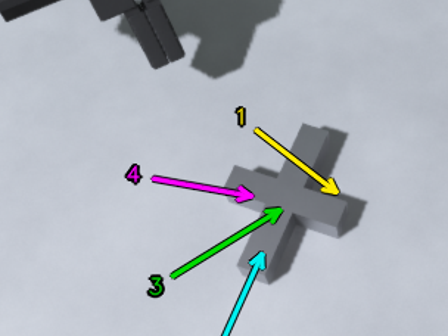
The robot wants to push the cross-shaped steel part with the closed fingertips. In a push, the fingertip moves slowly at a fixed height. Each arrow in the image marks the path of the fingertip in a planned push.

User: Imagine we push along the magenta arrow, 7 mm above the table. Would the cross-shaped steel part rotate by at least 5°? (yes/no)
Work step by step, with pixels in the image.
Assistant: The push goes from [153, 178] to [250, 196].
In the image, it goes mostly right.
The center of mass is at [286, 202].
The push's line passes through the center of mass.
Pushing right, through the center of mass, slides it with almost no turn.
Answer: no
